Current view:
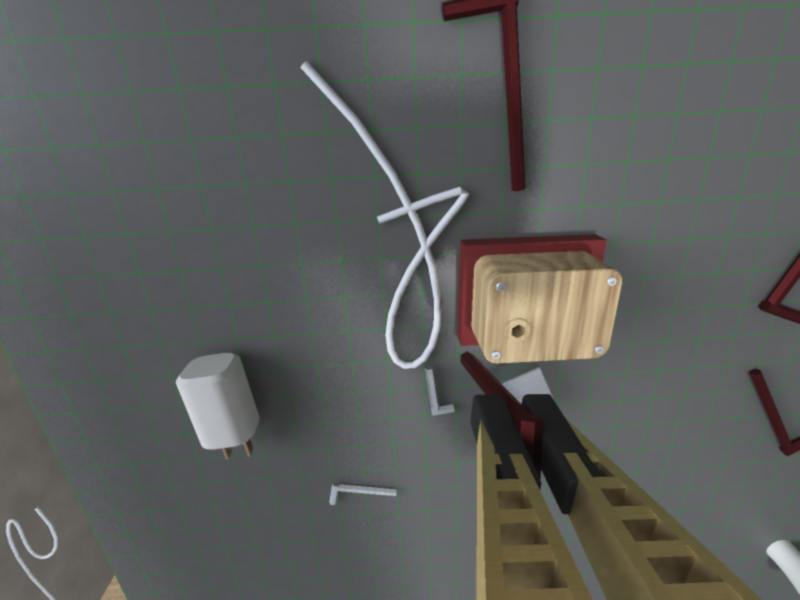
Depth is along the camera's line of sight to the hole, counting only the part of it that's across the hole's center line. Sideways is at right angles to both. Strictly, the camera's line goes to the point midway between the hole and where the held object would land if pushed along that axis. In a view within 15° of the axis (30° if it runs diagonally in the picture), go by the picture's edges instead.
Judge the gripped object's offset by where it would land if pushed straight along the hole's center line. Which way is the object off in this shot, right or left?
It's off to the left.
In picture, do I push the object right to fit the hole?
Yes
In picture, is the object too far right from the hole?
No
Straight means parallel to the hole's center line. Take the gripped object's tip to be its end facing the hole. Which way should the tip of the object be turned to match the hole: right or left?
Right
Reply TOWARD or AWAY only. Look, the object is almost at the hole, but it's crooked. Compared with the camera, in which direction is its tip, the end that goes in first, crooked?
AWAY
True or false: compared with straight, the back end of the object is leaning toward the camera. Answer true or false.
true
